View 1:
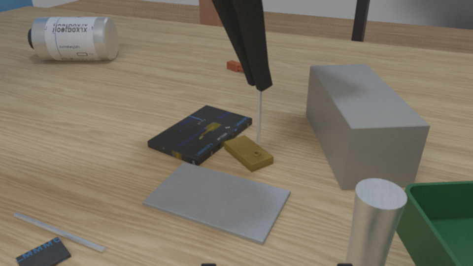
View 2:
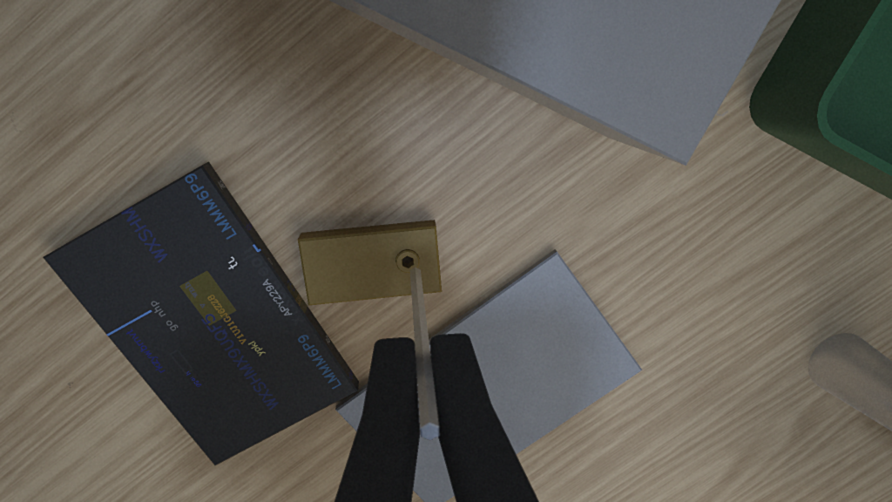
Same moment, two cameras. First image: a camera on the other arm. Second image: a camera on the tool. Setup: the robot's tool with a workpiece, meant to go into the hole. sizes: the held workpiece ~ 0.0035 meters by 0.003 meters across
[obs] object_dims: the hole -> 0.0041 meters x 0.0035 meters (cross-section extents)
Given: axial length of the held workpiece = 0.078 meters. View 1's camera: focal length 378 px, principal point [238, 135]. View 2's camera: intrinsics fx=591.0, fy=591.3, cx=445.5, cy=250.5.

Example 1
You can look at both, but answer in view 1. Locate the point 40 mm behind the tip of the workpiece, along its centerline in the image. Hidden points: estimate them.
[259, 97]

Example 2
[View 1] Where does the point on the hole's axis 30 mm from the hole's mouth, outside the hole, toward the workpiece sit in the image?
[257, 120]

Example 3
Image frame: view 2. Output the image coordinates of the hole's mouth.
[407, 262]

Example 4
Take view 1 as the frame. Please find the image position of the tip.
[258, 142]

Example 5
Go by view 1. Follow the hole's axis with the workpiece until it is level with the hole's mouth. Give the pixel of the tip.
[258, 153]

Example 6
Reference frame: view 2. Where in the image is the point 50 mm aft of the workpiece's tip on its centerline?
[422, 353]

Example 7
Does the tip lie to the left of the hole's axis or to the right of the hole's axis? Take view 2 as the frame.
Right

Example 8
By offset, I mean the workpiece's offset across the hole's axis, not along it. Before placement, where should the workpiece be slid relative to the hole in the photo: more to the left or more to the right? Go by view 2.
It should be slid more to the left.

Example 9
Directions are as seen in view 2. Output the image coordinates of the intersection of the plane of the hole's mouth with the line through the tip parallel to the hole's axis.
[414, 261]

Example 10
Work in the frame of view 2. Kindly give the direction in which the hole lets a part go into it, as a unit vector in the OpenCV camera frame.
[-0.08, -0.30, 0.95]

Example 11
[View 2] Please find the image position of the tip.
[415, 272]

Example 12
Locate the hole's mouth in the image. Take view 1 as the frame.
[256, 152]

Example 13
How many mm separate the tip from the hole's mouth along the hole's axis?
11 mm

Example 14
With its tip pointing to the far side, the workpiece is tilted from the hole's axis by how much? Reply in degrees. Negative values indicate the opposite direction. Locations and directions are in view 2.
0

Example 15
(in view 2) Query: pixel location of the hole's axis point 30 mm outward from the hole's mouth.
[409, 299]

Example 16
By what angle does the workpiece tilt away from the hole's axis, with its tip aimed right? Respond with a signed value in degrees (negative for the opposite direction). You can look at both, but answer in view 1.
0
